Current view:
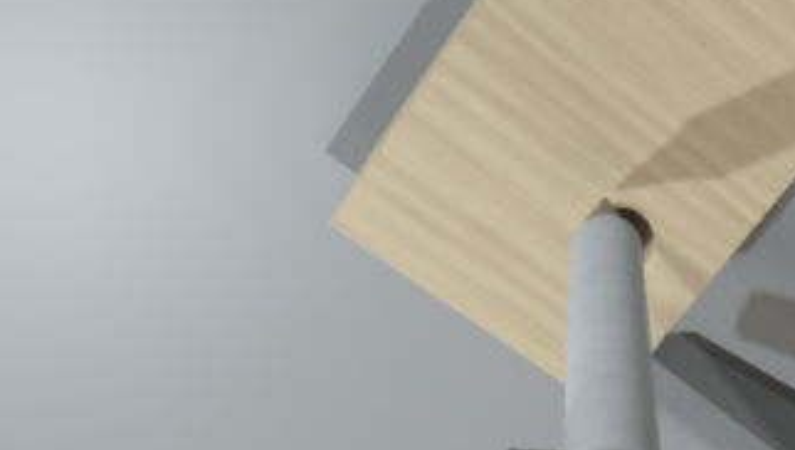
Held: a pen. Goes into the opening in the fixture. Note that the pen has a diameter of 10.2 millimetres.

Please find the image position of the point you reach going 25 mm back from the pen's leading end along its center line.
(606, 256)

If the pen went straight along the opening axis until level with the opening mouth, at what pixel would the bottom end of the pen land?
(605, 193)

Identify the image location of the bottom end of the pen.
(605, 200)

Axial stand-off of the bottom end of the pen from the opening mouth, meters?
0.0035 m

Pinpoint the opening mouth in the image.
(620, 242)

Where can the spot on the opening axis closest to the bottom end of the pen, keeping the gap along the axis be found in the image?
(619, 249)

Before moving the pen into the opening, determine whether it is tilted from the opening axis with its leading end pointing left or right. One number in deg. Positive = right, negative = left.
-2.4

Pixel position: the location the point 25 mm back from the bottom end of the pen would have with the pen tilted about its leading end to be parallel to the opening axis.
(599, 255)

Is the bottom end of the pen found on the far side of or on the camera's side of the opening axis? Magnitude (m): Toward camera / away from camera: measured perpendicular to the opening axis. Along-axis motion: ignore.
0.0076 m to the camera's side

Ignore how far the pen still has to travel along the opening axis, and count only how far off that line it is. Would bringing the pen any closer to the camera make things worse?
Yes
